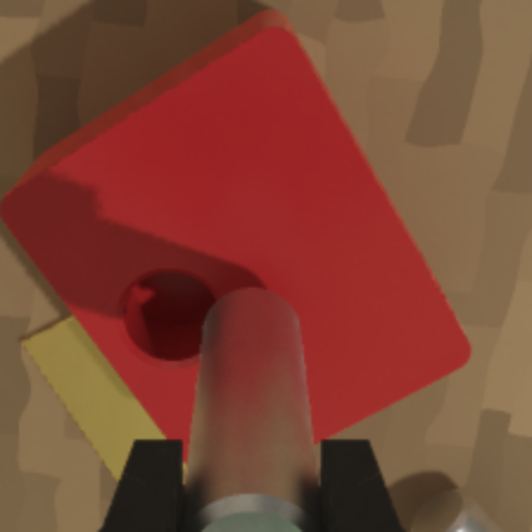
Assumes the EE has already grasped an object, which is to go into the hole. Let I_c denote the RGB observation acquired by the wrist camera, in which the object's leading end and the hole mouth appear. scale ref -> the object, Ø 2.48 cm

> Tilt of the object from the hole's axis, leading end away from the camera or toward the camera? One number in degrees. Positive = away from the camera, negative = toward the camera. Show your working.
Leading end at (251, 330)
50 mm back along its center line: (251, 426)
If it were straight, that would be at (251, 426)
The difference has a component of 0.0 px away from the camera
At about 4.23 px/mm, that's 0.0 / 4.23 = 0.0 mm
Its back end leans asin(0.0 / 50) = 0° that way
=> 0

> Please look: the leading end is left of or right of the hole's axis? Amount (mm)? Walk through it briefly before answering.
Leading end at (251, 330), hole at (171, 319)
Gap along the axis ≈ 8.9 mm
Pushed straight in, it lands at (251, 316)
Its miss has a component of 79.8 px right
Scale that way ≈ 3.78 px/mm
Offset = 79.8 / 3.78 = 21.1 mm
=> right, 21.1 mm

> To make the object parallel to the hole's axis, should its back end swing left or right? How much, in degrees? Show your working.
Leading end at (251, 330)
50 mm back along its center line: (251, 426)
If it were straight, that would be at (251, 426)
The difference has a component of 0.0 px right
At about 4.82 px/mm, that's 0.0 / 4.82 = 0.0 mm
Its back end leans asin(0.0 / 50) = 0° that way
=> 0 deg

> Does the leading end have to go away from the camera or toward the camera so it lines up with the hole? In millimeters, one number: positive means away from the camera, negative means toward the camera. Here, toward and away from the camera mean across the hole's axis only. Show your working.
Leading end at (251, 330), hole at (171, 319)
Gap along the axis ≈ 8.9 mm
Pushed straight in, it lands at (251, 316)
Its miss has a component of 11.4 px toward the camera
Scale that way ≈ 3.48 px/mm
Offset = 11.4 / 3.48 = 3.3 mm
=> +3.3

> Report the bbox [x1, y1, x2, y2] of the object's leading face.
[211, 292, 291, 366]
